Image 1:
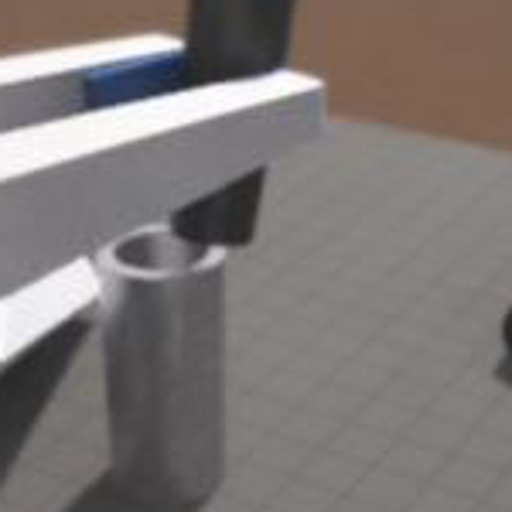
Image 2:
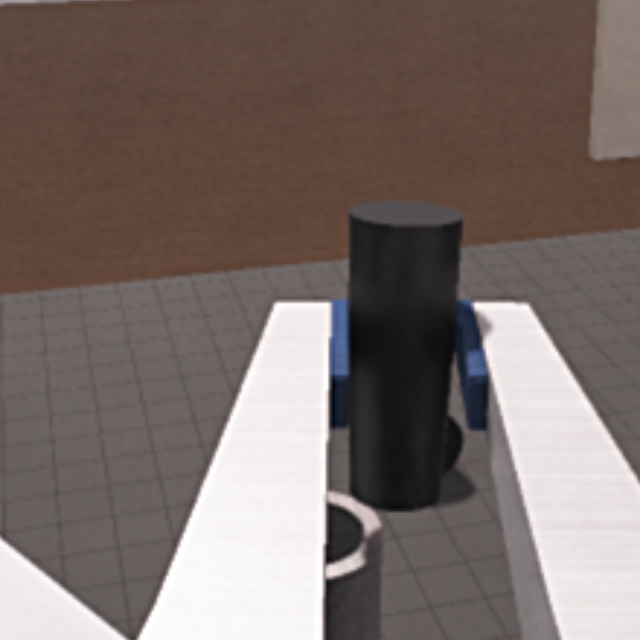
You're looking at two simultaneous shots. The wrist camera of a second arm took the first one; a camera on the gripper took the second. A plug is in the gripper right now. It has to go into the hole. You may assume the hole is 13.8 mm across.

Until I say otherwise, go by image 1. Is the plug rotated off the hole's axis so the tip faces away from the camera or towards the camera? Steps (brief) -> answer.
If it were straight, the plug would be seen about 66° from end-on
It's seen about 72° from end-on
Its tail end leans 72 - 66 = 6° away from the camera, so its tip points towards the camera
So: Towards
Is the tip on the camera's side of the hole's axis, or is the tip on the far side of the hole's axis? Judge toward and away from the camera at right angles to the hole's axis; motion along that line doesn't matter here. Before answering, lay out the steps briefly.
Image 1: tip at (211, 233), hole at (161, 250)
Image 2: tip at (394, 491), hole at (310, 532)
Let g be the gap along the axis, d the offset away from image 1's camera, and s the offset to the right in image 1
s ≈ 6.9 mm
In image 1 it looks 2.1 mm out along the axis: 0.91 g + 0.41 d - 0.01 s = 2.1
In image 2 it looks 10.6 mm across the axis (right is positive): -0.74 d + 0.68 s = 10.6
Solving: g = 6.0 mm, d = -8.0 mm
So: Camera's side
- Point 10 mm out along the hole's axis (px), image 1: (159, 185)
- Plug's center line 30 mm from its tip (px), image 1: (239, 14)
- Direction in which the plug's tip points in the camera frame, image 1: [-0.11, 0.87, 0.49]
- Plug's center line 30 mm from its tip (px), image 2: (404, 258)
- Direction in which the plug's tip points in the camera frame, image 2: [-0.04, 0.99, 0.12]
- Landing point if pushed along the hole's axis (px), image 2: (394, 532)
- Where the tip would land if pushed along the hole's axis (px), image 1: (211, 273)
